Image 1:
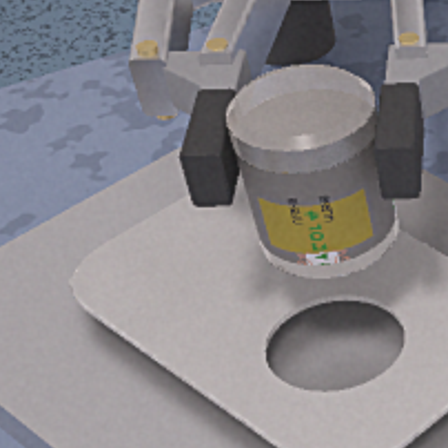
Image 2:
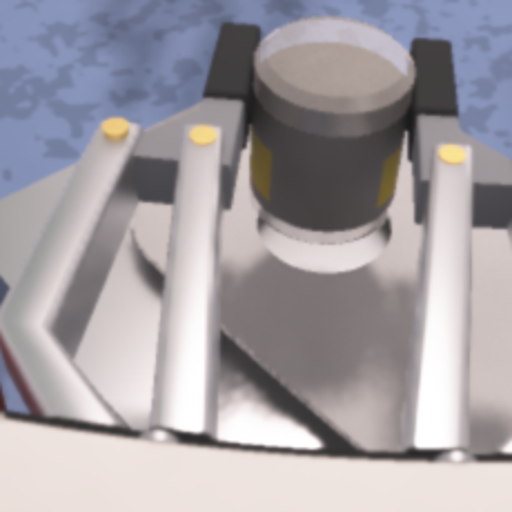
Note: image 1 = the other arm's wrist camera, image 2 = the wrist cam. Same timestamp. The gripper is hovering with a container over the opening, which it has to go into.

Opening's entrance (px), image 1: [335, 341]
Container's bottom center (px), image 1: [332, 239]
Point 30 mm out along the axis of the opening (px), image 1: [313, 239]
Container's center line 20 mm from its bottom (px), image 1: [315, 167]
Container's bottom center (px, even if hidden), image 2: [320, 199]
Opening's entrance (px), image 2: [324, 222]
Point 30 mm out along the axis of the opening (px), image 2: [331, 123]
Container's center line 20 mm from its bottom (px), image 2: [328, 125]
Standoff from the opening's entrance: 19 mm
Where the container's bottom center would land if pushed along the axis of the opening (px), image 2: [316, 261]
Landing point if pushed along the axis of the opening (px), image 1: [345, 304]
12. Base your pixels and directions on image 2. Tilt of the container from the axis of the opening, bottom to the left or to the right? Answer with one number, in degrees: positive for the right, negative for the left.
-1.5
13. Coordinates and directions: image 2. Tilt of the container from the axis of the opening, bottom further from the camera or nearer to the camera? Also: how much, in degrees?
0.1° nearer
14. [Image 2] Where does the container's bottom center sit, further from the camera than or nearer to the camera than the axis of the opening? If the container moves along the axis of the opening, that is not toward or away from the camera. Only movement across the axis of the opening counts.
Nearer
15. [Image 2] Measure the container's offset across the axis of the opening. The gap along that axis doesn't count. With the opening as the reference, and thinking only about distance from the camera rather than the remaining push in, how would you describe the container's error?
Closer to the camera than the target
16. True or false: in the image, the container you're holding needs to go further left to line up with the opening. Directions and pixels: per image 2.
False
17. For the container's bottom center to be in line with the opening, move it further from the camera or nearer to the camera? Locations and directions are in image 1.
Nearer
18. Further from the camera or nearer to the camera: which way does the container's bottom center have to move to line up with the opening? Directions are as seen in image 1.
Nearer
